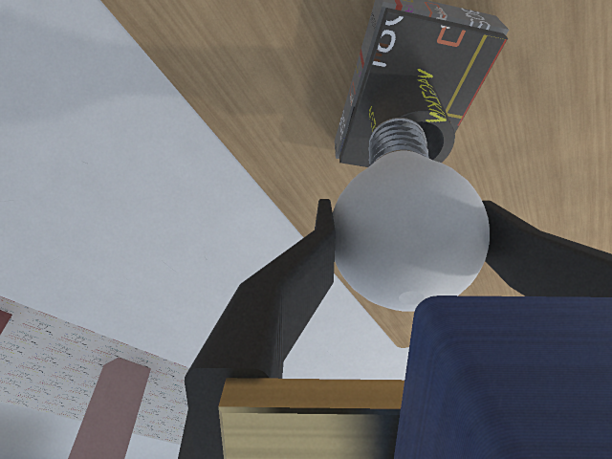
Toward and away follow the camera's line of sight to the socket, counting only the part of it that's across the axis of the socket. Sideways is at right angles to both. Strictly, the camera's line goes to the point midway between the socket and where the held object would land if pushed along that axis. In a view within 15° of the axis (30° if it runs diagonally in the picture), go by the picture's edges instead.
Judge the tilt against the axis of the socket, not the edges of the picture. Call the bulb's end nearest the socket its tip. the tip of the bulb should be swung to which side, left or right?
left

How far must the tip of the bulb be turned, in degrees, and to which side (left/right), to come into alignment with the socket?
5 degrees, left

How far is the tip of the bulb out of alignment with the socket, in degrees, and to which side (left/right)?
5 degrees, right

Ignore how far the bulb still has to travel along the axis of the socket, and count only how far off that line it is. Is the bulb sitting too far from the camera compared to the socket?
No

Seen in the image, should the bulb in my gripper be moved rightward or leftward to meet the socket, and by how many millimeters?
Rightward, 7.2 mm
